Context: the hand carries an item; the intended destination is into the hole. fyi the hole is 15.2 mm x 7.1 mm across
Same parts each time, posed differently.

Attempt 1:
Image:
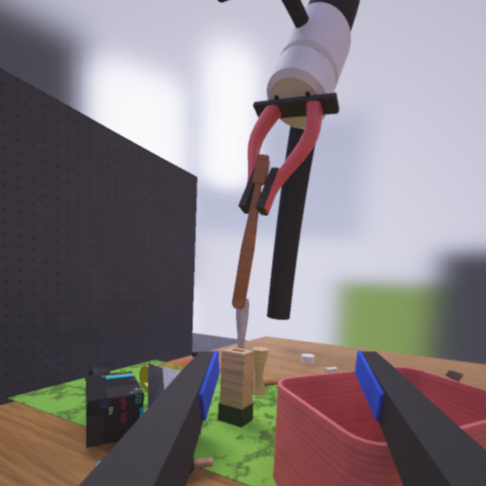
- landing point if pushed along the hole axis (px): [235, 351]
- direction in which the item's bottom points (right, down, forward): [-0.18, 0.97, 0.14]

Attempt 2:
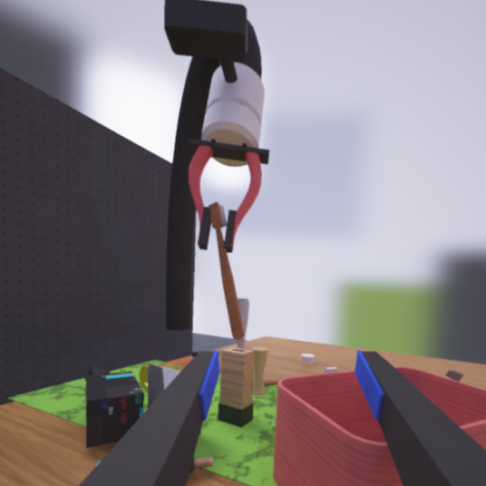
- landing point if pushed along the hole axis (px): [238, 349]
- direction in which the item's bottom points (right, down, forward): [0.19, 0.98, -0.07]

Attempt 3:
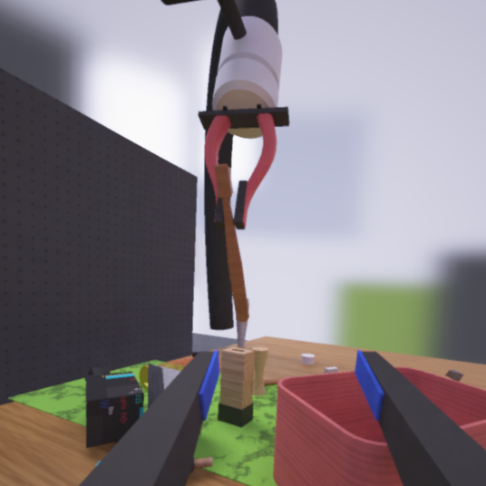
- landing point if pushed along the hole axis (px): [242, 349]
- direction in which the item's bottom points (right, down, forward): [0.09, 0.93, 0.36]

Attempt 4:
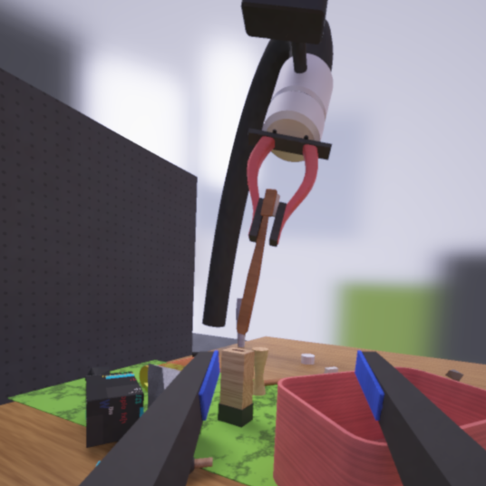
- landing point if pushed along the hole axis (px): [240, 350]
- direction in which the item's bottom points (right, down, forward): [-0.22, 0.97, 0.09]

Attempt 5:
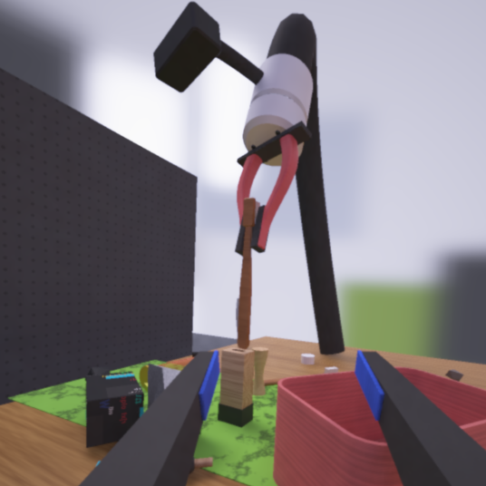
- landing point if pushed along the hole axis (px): [242, 351]
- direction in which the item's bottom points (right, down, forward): [-0.06, 0.99, 0.12]

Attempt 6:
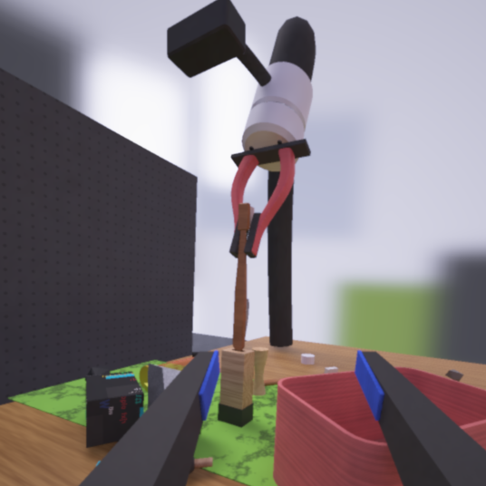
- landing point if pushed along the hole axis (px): [238, 350]
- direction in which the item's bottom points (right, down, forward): [-0.05, 1.00, 0.07]

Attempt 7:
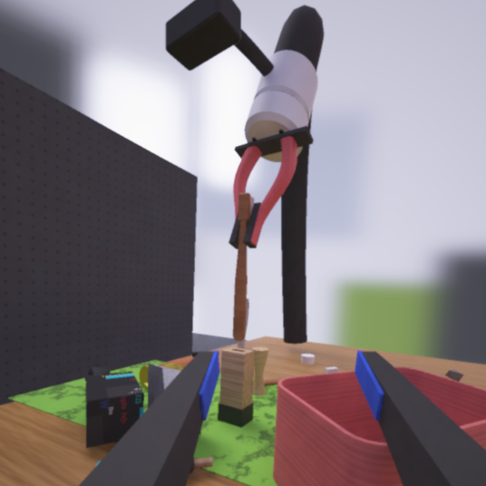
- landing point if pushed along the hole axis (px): [238, 350]
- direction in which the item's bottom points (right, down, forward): [-0.05, 1.00, 0.07]

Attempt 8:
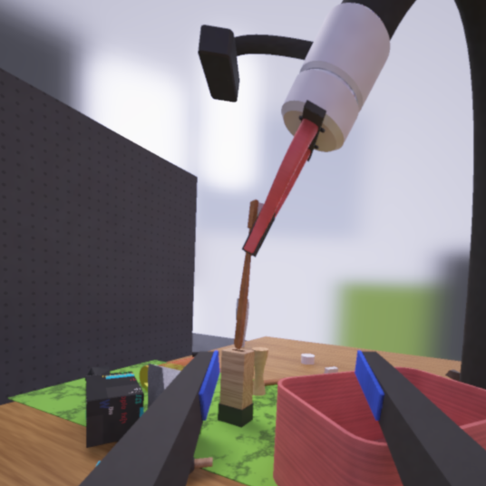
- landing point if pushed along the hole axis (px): [237, 350]
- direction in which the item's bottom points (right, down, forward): [-0.13, 0.99, 0.11]
